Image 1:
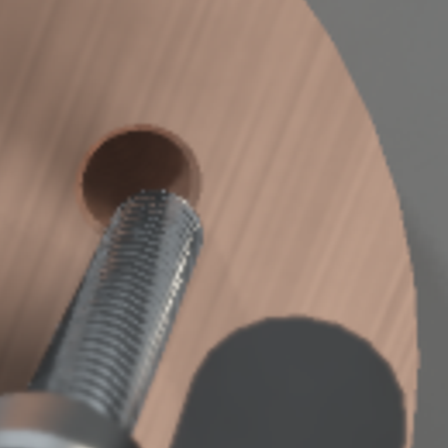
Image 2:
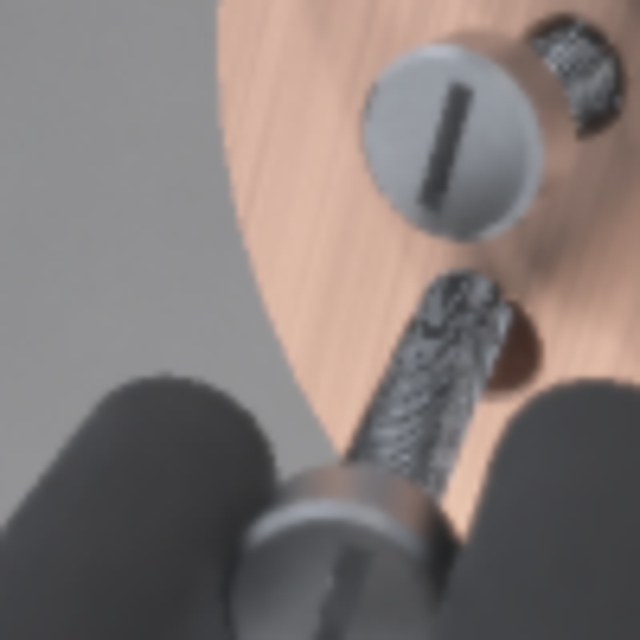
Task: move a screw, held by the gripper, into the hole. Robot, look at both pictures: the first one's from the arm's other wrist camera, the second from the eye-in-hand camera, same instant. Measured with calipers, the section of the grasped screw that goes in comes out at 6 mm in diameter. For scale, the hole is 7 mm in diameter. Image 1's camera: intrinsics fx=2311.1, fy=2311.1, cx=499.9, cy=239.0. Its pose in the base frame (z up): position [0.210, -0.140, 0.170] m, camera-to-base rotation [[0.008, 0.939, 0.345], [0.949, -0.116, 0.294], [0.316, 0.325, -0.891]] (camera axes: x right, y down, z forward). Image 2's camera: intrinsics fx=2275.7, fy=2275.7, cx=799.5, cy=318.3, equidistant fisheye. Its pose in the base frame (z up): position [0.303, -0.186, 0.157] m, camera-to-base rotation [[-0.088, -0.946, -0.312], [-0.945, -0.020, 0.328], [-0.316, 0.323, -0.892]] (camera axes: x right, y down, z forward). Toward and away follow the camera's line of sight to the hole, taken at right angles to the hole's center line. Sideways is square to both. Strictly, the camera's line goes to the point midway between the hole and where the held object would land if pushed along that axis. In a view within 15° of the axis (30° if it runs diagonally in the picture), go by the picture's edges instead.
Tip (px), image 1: (157,231)
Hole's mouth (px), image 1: (138,185)
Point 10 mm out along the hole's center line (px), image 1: (168,236)
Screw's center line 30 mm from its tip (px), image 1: (75,423)
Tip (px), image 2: (464,308)
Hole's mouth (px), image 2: (488,345)
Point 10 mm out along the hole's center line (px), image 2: (418,400)
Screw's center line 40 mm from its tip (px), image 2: (352,576)
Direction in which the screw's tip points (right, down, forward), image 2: [0.00, -0.33, 0.94]
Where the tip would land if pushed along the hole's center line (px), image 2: (471,304)
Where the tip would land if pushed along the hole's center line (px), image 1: (154,226)
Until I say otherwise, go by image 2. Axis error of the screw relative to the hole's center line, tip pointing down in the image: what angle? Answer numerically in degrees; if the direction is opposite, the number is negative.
-10.8
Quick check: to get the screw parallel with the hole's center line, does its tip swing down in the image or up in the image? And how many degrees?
Down, 10.8 deg
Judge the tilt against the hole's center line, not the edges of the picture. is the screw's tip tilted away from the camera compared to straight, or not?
yes
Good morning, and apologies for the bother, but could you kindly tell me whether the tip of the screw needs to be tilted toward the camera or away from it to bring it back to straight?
Toward
